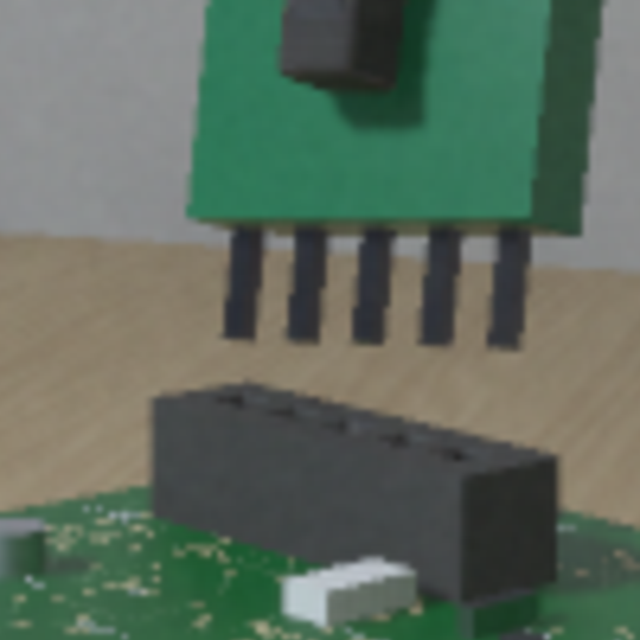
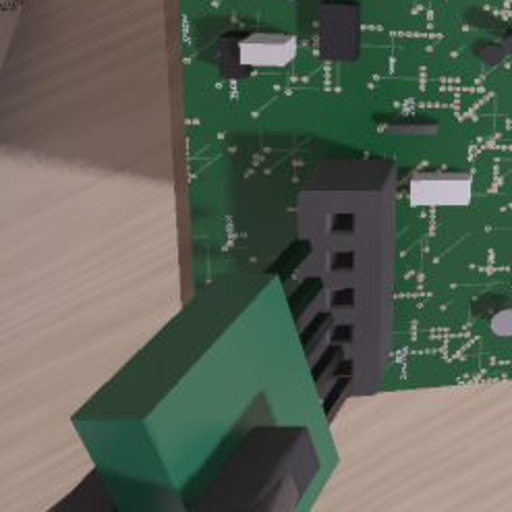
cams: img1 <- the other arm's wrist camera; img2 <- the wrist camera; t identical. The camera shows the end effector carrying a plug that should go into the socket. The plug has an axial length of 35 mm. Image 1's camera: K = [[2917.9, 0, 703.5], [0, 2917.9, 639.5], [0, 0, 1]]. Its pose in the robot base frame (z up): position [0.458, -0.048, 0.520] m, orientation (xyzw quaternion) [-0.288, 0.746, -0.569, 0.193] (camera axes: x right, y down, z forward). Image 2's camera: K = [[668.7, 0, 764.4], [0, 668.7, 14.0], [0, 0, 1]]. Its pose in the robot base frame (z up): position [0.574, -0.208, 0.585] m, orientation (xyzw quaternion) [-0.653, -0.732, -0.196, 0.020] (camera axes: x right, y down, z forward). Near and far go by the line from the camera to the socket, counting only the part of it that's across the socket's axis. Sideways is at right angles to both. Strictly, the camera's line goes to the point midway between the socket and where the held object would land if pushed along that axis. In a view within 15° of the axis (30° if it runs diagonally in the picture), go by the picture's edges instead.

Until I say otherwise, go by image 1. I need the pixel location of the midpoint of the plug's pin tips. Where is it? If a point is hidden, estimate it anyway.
(367, 344)
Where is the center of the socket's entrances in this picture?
(348, 425)
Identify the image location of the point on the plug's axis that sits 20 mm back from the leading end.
(387, 140)
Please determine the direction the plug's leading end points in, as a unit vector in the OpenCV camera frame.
[-0.10, 1.00, -0.01]
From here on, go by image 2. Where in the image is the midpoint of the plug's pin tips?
(326, 316)
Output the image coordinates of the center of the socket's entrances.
(340, 298)
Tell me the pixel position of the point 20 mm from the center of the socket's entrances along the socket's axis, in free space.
(303, 378)
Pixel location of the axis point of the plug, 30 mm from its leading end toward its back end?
(194, 490)
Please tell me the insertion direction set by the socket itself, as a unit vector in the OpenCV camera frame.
[-0.29, -0.26, 0.92]
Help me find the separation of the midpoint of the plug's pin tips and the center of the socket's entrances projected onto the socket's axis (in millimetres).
8.5 mm
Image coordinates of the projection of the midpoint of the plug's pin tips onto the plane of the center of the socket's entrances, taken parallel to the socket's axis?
(340, 286)
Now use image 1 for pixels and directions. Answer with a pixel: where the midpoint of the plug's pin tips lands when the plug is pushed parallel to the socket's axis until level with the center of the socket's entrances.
(366, 430)
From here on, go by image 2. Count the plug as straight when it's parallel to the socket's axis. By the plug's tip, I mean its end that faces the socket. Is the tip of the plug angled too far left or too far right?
Too far right
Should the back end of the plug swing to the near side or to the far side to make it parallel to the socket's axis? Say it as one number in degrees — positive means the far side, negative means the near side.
-13.1
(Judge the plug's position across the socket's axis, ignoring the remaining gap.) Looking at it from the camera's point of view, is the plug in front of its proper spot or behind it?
front
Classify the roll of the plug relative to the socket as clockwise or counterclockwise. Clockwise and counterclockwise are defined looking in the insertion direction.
Counterclockwise
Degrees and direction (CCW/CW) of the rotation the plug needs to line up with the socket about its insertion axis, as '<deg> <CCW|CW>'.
9.4 CW
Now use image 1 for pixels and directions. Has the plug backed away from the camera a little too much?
No
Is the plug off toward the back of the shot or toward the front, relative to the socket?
Toward the front
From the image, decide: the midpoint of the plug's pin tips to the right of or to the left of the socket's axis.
Right
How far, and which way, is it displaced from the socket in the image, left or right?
1.8 mm right
